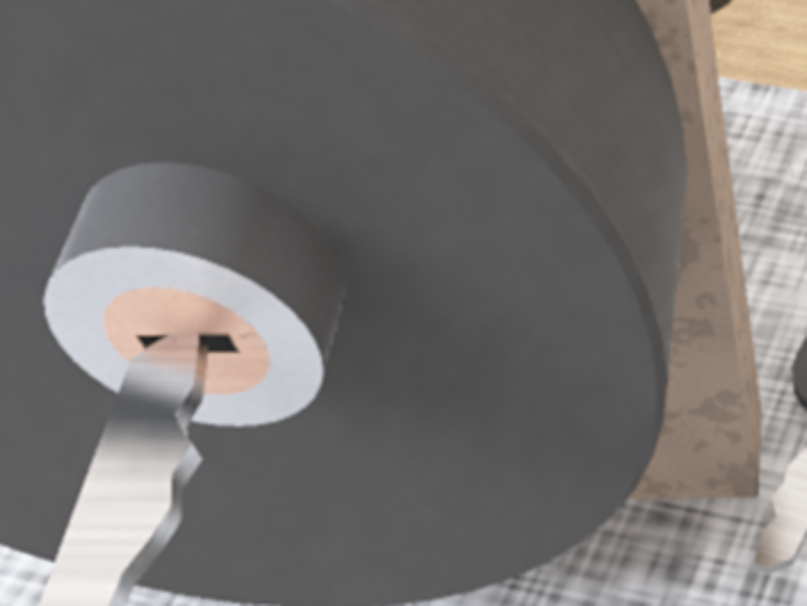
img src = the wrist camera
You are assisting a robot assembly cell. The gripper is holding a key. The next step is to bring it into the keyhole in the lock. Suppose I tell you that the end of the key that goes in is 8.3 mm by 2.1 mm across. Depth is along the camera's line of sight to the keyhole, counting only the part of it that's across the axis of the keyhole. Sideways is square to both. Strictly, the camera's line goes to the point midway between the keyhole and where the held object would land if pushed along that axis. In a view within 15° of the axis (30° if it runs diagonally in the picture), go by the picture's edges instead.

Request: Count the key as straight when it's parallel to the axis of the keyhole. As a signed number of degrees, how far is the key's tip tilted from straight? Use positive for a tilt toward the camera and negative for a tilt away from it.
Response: +2°
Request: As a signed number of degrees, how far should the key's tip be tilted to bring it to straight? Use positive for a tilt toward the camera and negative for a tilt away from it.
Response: -2°
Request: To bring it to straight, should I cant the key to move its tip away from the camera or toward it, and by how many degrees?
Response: Tip away from the camera, 2°
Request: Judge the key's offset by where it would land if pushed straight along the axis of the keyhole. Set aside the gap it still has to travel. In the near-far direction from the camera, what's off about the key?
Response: It's too near the camera.
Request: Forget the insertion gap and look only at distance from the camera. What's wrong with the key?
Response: Too close to the camera.
